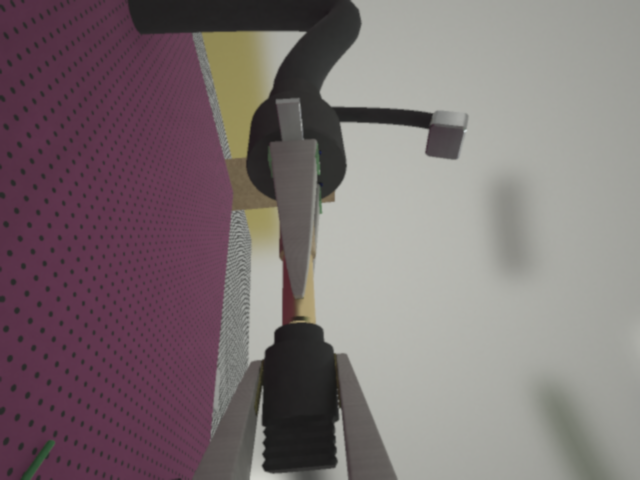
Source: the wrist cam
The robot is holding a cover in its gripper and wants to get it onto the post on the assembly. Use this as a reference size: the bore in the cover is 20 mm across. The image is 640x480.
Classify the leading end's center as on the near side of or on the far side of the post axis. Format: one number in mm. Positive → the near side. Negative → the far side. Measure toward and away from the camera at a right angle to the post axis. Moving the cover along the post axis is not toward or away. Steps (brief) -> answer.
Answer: Leading end at (299, 332), post at (299, 326)
Gap along the axis ≈ 9.9 mm
Pushed straight on, it lands at (298, 314)
Its miss has a component of 12.4 px to the near side
Scale that way ≈ 0.75 px/mm
Offset = 12.4 / 0.75 = 16.5 mm
Answer: 16.5
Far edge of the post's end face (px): (299, 331)
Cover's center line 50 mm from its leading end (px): (301, 444)
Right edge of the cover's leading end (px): (323, 330)
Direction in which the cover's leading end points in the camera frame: [-0.07, -0.79, 0.61]
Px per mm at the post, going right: 1.7
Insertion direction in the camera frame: [-0.07, -0.79, 0.61]
